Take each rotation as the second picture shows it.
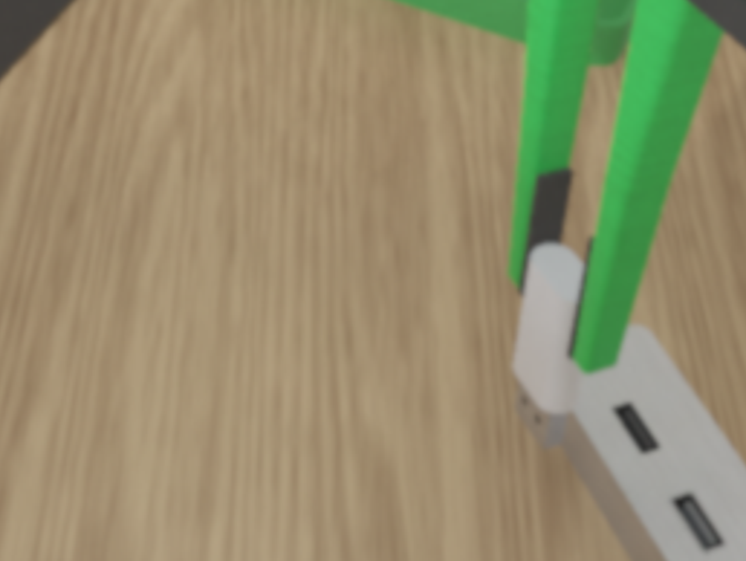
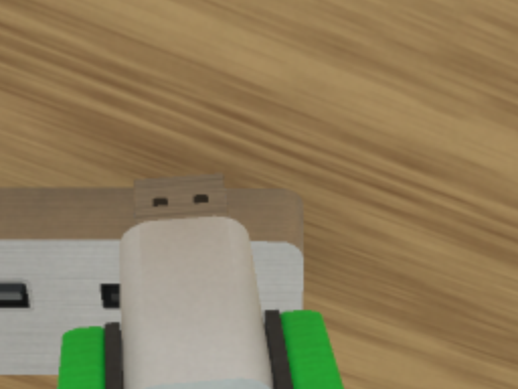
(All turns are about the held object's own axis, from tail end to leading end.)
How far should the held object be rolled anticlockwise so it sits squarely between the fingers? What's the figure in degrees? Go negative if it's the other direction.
0
